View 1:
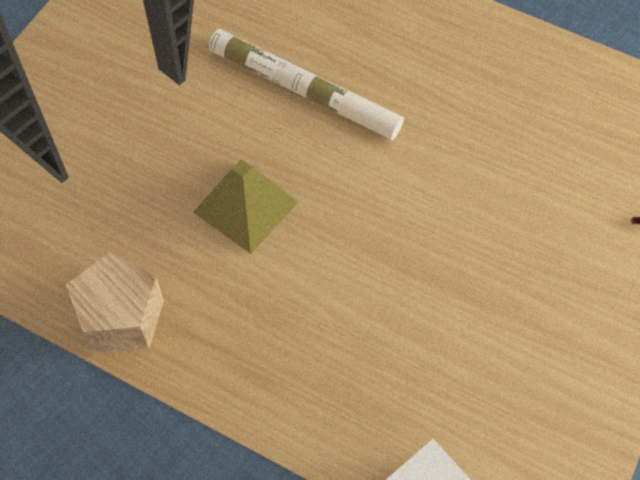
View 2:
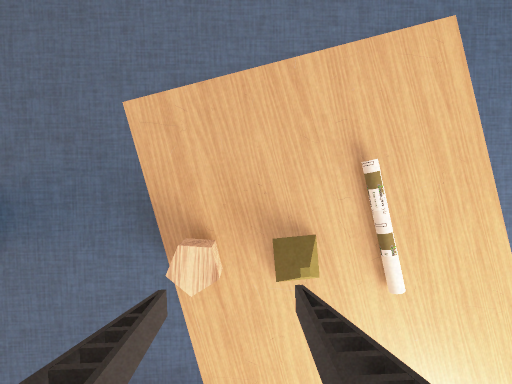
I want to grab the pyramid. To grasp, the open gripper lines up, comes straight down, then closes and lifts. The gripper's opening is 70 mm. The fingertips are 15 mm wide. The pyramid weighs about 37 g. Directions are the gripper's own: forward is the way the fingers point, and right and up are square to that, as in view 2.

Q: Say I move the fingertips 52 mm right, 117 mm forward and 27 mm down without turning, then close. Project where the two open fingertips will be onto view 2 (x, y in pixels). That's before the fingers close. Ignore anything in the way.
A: (256, 276) and (327, 273)

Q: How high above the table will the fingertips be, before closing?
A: 24 mm

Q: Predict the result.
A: It's held firmly, and lifts cleanly.

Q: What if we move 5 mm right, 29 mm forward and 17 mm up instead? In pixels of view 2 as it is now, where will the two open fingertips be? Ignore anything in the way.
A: (186, 256) and (294, 253)

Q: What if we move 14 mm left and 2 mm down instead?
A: (141, 307) and (270, 302)

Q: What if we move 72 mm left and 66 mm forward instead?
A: (97, 269) and (189, 266)

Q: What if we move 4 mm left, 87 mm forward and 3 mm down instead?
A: (191, 262) and (272, 259)

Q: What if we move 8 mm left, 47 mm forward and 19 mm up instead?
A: (173, 248) and (271, 245)

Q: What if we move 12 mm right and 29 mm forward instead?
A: (198, 282) and (305, 279)

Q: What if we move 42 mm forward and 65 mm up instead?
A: (181, 182) and (282, 180)
